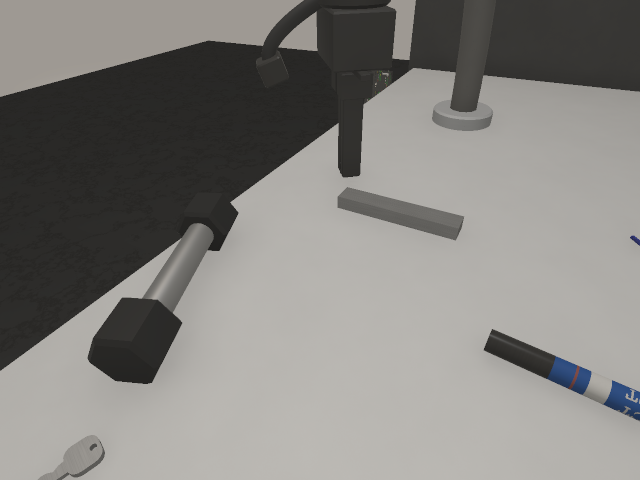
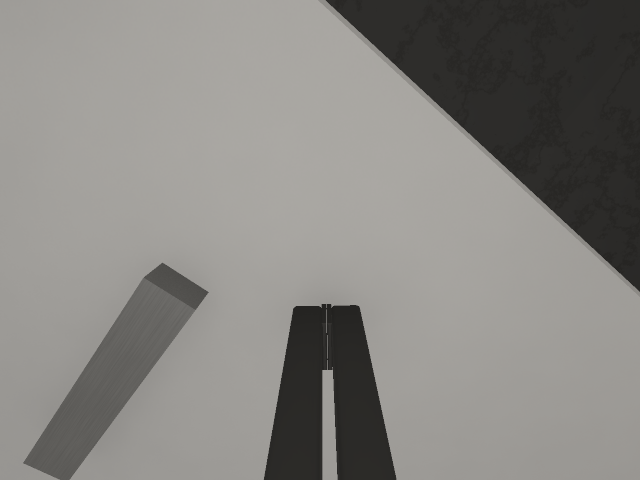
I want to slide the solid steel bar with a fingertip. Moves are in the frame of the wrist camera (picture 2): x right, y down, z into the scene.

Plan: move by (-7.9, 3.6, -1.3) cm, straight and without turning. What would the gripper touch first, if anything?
Nothing
